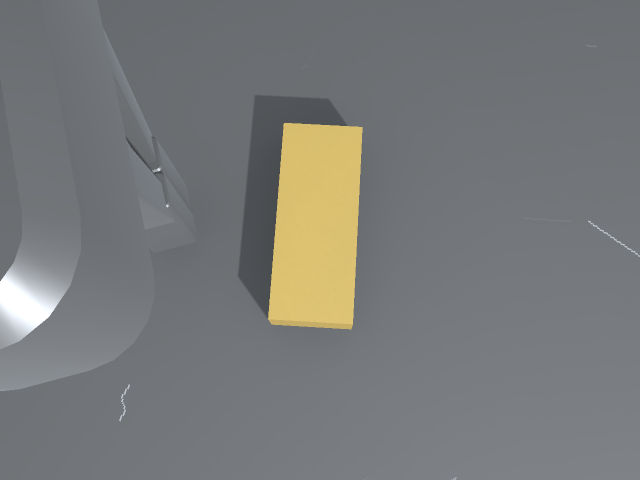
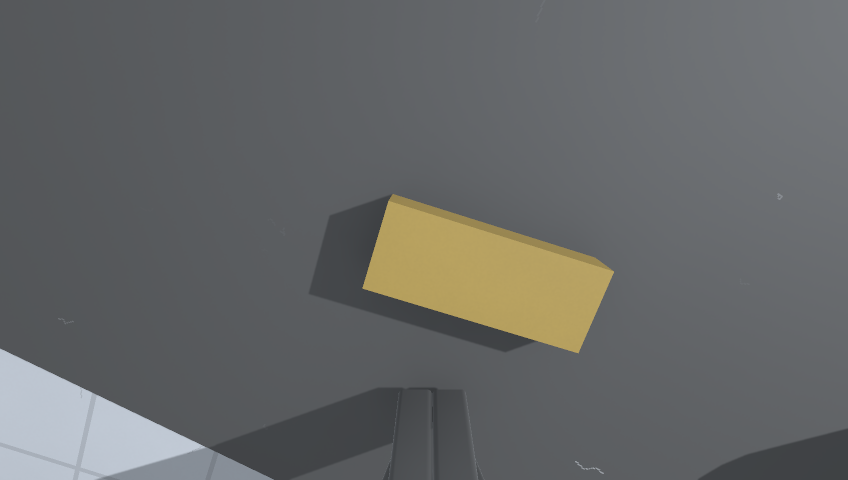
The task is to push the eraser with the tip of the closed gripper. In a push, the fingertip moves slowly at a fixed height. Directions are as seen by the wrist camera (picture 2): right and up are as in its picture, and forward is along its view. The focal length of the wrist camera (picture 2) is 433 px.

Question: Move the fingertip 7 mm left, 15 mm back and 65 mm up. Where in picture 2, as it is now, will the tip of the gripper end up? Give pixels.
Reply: [406, 183]

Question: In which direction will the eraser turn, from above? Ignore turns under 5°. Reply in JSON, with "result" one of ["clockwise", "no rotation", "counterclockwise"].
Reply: {"result": "clockwise"}
